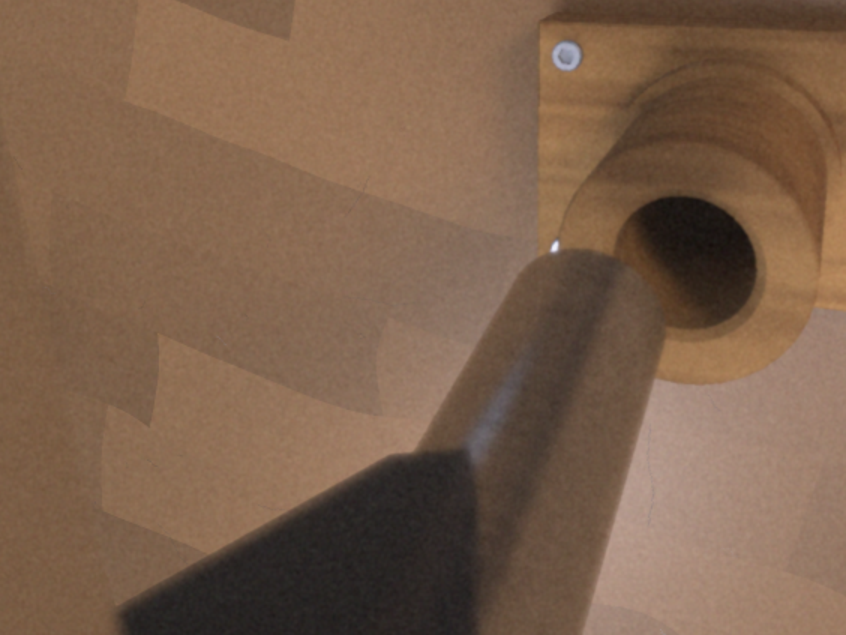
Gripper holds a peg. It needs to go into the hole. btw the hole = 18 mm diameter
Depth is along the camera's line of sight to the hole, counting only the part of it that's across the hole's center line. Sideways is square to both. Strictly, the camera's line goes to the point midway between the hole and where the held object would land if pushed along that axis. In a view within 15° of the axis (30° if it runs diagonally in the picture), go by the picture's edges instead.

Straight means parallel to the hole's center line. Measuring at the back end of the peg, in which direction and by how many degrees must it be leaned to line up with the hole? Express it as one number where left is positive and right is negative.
+3°
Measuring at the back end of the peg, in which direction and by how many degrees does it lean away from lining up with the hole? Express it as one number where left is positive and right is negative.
-3°
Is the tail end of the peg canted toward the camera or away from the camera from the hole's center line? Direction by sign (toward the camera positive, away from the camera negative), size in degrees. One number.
-5
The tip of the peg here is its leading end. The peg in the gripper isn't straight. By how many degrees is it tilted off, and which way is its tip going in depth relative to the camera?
5°, tip toward the camera
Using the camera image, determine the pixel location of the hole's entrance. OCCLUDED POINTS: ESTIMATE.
x=682, y=267
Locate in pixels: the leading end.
x=584, y=321
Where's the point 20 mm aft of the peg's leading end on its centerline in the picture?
x=538, y=428
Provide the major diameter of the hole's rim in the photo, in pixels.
148
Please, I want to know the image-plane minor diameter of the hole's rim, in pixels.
131
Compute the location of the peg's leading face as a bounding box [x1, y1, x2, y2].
[507, 248, 665, 390]
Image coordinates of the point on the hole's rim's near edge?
x=713, y=206
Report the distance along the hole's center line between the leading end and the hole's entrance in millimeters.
20.1 mm
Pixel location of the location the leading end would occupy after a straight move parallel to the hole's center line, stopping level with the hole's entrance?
x=621, y=257
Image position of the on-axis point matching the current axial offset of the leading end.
x=653, y=334
